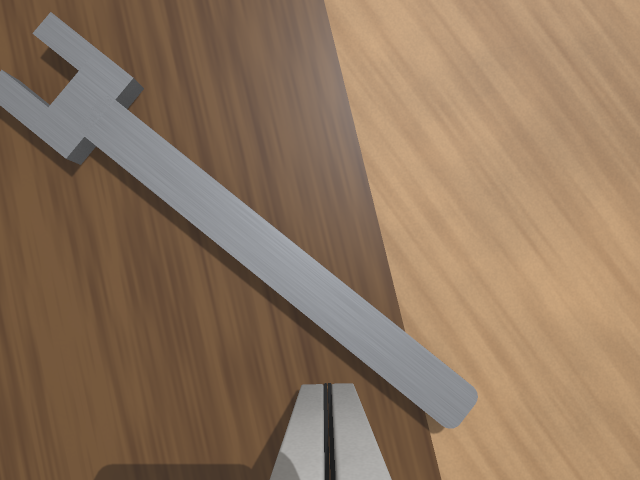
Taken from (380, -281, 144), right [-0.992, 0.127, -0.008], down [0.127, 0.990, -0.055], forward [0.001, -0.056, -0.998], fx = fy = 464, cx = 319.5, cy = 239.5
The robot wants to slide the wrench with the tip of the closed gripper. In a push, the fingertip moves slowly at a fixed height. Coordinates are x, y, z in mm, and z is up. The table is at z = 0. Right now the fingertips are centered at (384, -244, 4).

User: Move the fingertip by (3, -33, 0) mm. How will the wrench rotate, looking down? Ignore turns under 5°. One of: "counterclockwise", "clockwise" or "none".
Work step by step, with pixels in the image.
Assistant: The push goes from (327, 391) to (304, 281).
In the image, it goes mostly up.
The center of mass is at (218, 212).
The push's line passes right of the center of mass.
Pushing up, right of the center of mass, turns it counterclockwise.
Answer: counterclockwise
